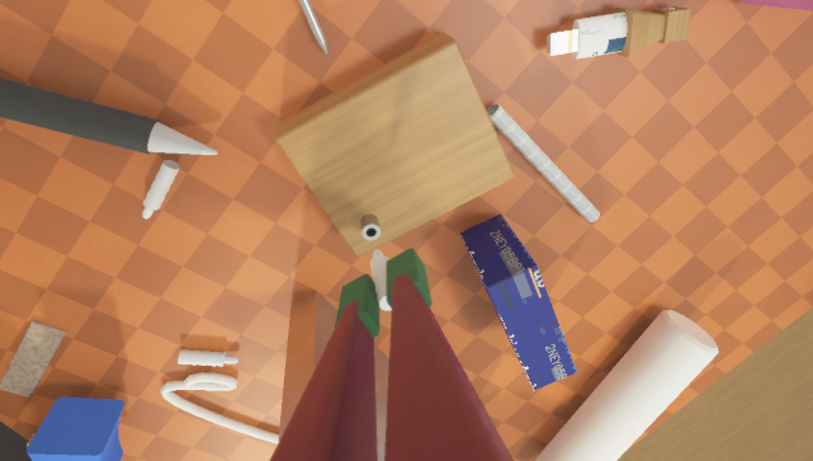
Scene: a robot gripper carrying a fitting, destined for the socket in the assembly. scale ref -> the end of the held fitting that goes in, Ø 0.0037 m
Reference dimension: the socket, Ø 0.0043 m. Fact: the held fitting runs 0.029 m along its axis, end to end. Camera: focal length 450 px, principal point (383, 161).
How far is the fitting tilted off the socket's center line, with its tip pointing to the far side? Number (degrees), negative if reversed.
0
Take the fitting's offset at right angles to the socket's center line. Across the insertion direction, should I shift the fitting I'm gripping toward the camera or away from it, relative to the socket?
I should shift it toward the camera.
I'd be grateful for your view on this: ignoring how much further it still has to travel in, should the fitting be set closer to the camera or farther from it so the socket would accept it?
closer
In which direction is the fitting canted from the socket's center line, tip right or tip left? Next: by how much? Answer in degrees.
Left, 2 deg
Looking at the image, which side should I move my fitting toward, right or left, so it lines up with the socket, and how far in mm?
Left, 0.8 mm
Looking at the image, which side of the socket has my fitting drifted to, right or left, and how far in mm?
Right, 0.8 mm
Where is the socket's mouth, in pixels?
(371, 232)
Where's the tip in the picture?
(376, 251)
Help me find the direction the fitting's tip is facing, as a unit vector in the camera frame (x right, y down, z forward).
[-0.15, -0.40, 0.91]
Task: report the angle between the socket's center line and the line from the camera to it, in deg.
34 deg
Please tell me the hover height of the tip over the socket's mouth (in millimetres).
11.8 mm
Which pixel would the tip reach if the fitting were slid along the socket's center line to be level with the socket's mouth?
(373, 234)
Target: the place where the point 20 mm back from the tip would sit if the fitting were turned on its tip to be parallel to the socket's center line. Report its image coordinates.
(383, 286)
